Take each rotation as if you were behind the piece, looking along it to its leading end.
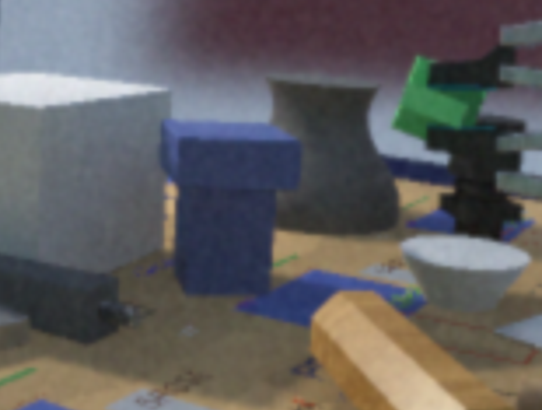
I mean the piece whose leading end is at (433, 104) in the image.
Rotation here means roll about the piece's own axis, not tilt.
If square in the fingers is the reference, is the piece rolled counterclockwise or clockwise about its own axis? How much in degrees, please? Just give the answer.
Counterclockwise, 20°
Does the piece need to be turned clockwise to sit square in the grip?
Yes
